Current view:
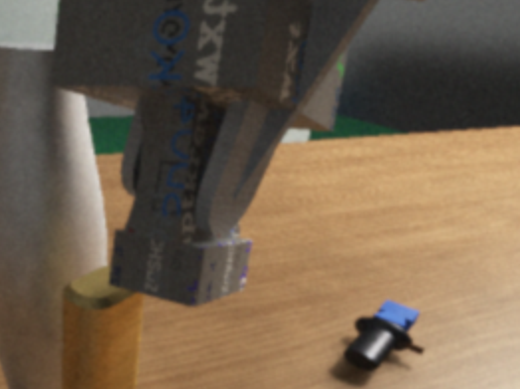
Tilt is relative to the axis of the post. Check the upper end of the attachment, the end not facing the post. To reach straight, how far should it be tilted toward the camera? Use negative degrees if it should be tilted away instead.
17°
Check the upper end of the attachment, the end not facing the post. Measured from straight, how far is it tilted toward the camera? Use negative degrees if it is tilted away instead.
-17°
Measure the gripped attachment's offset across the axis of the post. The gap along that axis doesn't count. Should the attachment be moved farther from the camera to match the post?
Yes
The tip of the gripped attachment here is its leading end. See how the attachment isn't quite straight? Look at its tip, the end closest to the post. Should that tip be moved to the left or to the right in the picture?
Right
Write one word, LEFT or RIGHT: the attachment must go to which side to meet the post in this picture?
LEFT
